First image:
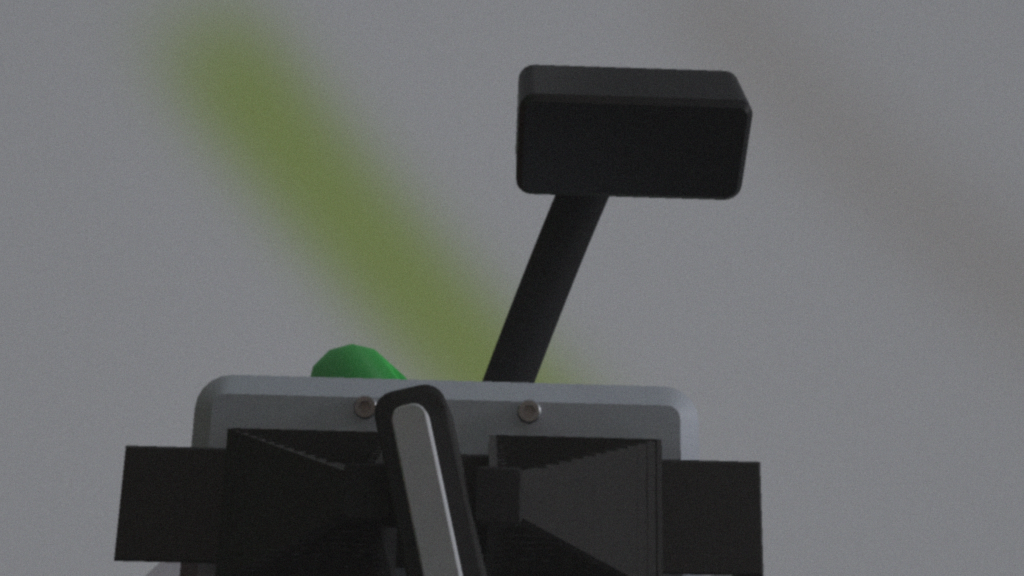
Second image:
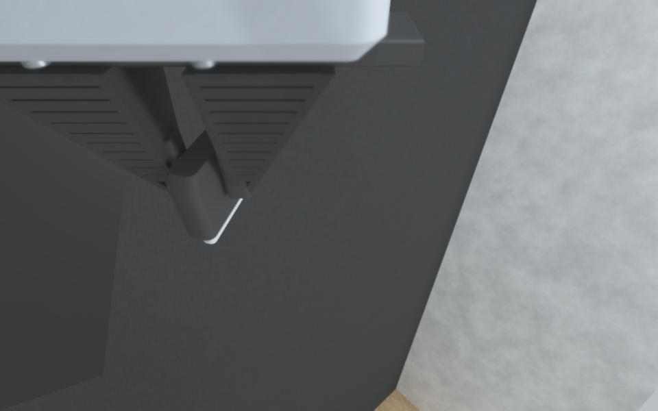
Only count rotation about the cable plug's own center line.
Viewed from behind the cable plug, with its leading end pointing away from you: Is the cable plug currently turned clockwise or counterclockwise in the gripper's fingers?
Clockwise
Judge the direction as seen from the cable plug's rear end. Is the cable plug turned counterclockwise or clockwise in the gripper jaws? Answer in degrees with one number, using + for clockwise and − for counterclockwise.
14.1
